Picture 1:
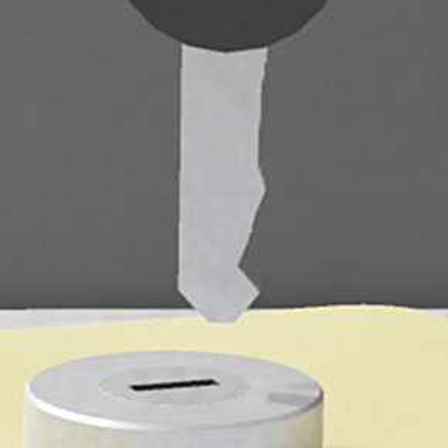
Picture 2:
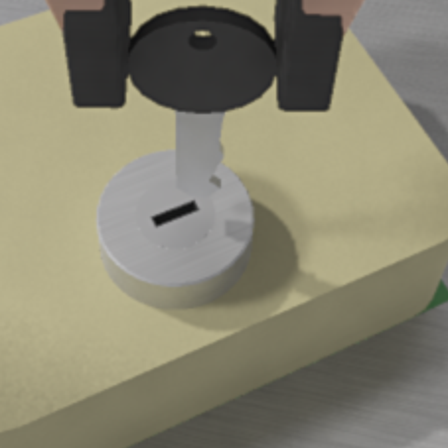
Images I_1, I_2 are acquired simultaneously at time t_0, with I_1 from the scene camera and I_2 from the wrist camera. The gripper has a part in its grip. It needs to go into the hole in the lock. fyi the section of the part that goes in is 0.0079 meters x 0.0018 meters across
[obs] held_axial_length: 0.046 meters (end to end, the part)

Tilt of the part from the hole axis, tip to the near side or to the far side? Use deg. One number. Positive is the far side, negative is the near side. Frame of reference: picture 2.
0
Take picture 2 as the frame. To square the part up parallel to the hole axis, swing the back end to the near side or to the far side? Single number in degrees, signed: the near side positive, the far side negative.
0
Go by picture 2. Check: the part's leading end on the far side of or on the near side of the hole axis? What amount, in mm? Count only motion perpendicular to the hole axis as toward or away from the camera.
0.5 mm to the far side
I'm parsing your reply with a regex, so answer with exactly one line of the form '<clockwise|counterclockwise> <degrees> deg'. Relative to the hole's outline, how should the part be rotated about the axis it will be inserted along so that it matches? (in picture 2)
counterclockwise 26 deg
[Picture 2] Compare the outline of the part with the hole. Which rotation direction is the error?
Clockwise
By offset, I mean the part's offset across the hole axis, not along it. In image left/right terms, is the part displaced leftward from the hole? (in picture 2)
No
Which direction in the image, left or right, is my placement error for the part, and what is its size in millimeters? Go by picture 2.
Right, 4.2 mm
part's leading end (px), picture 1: (221, 321)
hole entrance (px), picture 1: (174, 385)
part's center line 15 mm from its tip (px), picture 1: (224, 159)
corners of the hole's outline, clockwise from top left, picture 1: (127, 386), (212, 379), (221, 385), (135, 392)
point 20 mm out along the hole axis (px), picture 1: (177, 171)
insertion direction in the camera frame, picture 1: [-0.01, 0.99, 0.15]
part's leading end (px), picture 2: (199, 192)
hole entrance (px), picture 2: (175, 213)
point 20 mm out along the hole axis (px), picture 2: (174, 149)
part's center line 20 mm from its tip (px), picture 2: (201, 125)
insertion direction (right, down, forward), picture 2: [-0.01, 0.61, 0.79]
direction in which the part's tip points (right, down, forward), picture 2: [-0.01, 0.61, 0.79]
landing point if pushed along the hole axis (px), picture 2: (199, 211)
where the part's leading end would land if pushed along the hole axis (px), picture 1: (220, 385)
